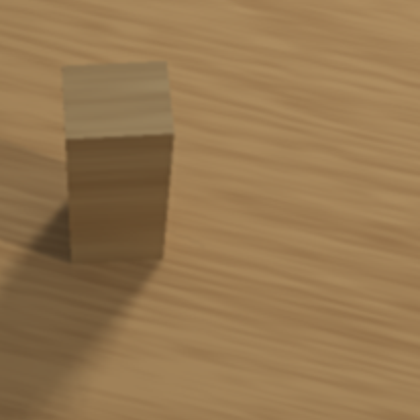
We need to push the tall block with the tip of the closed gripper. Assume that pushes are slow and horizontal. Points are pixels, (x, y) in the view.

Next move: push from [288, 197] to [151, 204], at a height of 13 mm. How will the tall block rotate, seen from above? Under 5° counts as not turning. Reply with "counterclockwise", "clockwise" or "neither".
neither

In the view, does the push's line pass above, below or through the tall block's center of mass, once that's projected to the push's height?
Through it

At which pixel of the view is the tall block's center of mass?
[116, 169]

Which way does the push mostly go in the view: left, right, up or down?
left
